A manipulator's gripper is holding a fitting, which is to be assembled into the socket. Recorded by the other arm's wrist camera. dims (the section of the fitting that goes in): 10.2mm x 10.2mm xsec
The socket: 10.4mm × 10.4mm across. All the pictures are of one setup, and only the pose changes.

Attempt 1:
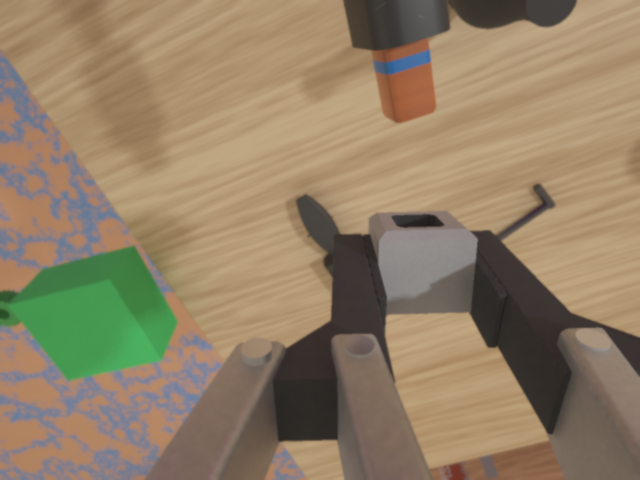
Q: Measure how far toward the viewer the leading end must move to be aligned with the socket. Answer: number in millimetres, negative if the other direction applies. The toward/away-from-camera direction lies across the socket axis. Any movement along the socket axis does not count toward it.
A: +10.2

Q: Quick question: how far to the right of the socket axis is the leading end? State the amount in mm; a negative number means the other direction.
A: -2.6

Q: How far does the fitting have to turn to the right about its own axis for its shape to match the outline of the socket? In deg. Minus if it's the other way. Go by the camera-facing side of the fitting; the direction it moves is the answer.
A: -10.2

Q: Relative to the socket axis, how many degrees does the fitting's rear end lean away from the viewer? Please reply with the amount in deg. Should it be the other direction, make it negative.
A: -13.1

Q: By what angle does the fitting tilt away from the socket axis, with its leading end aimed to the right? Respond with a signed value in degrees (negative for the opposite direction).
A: +10.5

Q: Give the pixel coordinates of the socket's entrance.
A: (416, 220)

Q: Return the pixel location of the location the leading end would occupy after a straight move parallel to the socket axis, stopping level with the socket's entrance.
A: (405, 208)

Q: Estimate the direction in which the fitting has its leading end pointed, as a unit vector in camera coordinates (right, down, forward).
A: [0.25, 0.85, 0.47]

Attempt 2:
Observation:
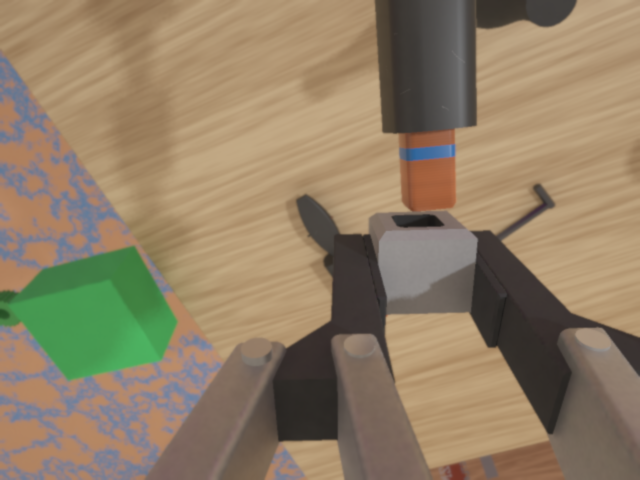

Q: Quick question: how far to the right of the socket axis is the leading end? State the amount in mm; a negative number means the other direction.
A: +2.2

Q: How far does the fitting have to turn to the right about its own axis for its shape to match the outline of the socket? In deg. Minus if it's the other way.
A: -1.1

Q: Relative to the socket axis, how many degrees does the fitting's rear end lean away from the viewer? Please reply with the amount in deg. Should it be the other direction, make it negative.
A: +3.1

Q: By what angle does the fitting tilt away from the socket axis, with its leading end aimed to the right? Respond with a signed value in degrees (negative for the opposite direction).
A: +4.8

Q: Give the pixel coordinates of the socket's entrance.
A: (416, 220)

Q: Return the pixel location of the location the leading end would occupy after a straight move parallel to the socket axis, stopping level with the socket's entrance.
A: (427, 220)

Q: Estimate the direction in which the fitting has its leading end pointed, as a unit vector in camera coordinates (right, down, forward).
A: [0.10, 0.97, 0.24]

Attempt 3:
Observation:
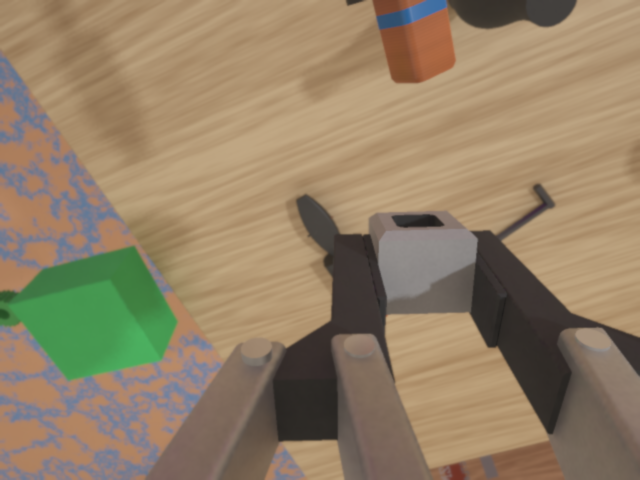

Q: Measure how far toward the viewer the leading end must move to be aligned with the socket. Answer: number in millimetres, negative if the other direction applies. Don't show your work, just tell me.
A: -0.1

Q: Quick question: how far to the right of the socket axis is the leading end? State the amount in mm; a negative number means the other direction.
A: 0.0

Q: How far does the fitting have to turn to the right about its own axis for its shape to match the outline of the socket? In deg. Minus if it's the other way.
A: -24.5

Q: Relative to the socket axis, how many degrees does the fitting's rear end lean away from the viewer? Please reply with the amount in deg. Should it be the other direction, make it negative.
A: -14.4

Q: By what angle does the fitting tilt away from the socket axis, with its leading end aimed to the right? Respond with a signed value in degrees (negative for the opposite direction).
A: +14.4

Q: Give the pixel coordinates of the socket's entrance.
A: (416, 220)

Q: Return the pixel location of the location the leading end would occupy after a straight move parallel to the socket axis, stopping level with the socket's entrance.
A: (417, 220)

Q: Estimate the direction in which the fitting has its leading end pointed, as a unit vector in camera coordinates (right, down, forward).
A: [0.32, 0.83, 0.46]

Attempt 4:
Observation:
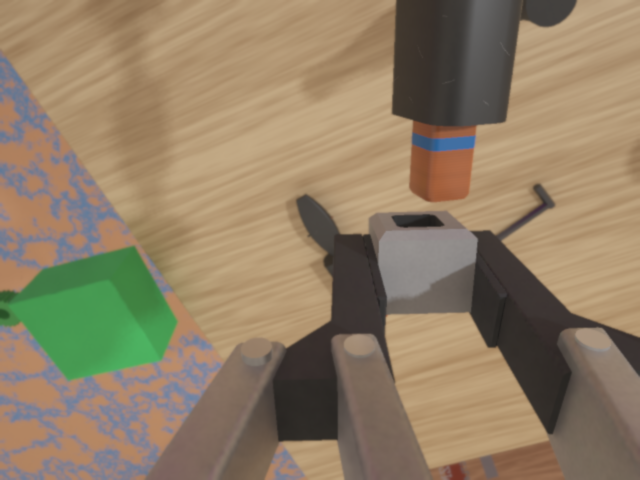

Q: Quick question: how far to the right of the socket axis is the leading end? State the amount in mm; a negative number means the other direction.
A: +4.2

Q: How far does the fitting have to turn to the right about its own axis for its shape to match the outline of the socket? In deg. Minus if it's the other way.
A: -14.9

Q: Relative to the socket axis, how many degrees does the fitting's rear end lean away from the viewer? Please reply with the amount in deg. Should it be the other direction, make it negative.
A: -4.5

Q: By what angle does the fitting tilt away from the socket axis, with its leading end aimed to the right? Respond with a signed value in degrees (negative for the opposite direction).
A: -1.1

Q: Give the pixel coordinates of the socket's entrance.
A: (416, 220)

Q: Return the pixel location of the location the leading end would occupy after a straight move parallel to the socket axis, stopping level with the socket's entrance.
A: (436, 220)

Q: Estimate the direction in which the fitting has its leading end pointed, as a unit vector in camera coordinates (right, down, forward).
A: [0.03, 0.92, 0.39]

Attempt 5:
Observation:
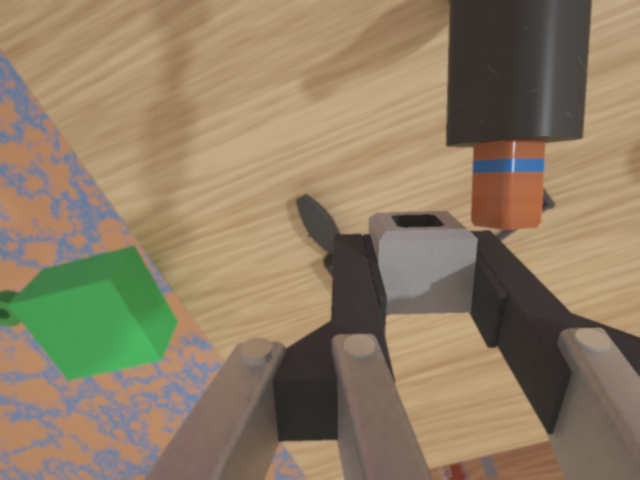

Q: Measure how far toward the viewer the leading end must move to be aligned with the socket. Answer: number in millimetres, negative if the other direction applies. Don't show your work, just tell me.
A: -4.7

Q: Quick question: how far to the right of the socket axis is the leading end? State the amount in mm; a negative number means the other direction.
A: +17.8

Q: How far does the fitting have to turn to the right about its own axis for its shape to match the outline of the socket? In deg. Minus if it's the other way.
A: -23.0

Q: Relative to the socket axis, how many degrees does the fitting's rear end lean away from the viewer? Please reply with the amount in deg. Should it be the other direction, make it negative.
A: +10.6

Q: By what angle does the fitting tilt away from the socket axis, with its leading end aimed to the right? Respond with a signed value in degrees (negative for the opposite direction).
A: +2.5

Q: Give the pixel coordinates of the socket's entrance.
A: (416, 220)

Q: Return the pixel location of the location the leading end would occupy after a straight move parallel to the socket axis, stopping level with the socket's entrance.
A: (504, 232)

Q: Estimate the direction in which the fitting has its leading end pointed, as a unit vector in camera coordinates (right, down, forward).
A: [0.01, 0.99, 0.13]

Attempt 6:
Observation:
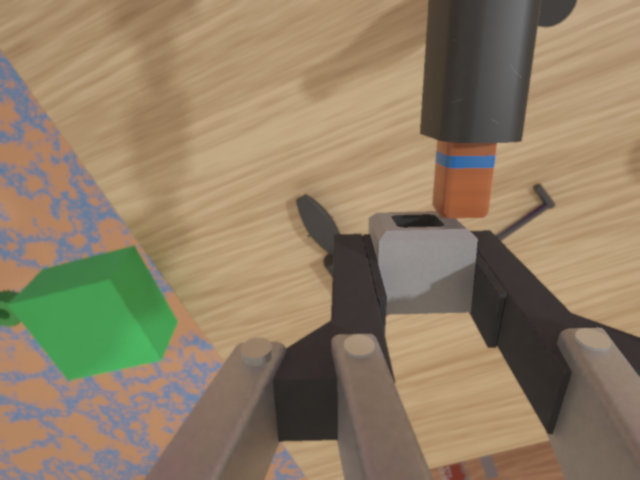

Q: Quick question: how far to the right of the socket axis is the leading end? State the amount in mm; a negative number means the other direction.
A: +8.9

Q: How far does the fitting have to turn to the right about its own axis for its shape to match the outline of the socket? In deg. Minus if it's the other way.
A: -1.0

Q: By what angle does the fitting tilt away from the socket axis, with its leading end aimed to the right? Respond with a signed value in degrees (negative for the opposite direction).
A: -1.1

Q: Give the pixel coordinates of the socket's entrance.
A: (416, 220)

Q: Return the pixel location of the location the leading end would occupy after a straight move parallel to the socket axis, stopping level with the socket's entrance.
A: (458, 219)

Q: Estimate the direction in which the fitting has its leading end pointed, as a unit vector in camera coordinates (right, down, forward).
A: [0.01, 0.95, 0.31]

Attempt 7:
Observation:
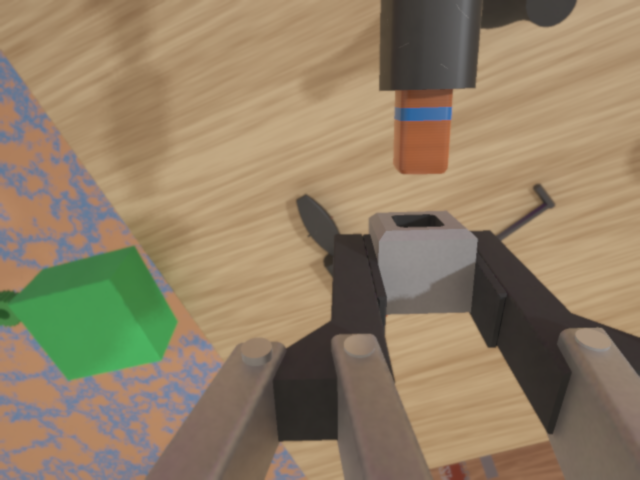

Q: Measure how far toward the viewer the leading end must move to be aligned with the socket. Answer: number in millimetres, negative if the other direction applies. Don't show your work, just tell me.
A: 0.0

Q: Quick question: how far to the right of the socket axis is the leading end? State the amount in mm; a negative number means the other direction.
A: 0.0

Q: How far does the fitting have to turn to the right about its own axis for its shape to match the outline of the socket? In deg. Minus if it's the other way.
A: 0.0

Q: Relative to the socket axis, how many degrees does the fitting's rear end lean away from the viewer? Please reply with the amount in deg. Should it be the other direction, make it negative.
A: 0.0

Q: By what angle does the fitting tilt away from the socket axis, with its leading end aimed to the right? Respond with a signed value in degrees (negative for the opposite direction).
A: 0.0

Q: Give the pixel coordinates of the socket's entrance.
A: (416, 220)

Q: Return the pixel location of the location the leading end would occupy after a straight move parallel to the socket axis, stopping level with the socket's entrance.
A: (416, 220)

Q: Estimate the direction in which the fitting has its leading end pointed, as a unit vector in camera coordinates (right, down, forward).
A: [0.03, 0.95, 0.31]

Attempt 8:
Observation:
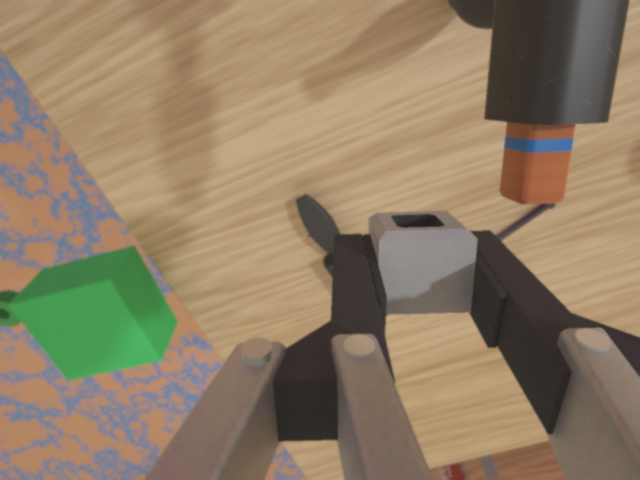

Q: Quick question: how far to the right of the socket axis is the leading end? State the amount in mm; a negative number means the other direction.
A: +23.1

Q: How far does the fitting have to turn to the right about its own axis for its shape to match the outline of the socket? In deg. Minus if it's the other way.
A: -6.9

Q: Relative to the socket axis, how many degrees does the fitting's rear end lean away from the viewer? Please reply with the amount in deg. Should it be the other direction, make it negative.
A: 0.0

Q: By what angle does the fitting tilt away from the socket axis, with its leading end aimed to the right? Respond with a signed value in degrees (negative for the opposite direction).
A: 0.0

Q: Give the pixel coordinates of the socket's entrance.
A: (416, 220)

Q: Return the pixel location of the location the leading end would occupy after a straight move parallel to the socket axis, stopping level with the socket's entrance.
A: (527, 219)

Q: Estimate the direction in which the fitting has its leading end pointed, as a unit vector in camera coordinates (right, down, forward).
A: [0.03, 0.95, 0.31]
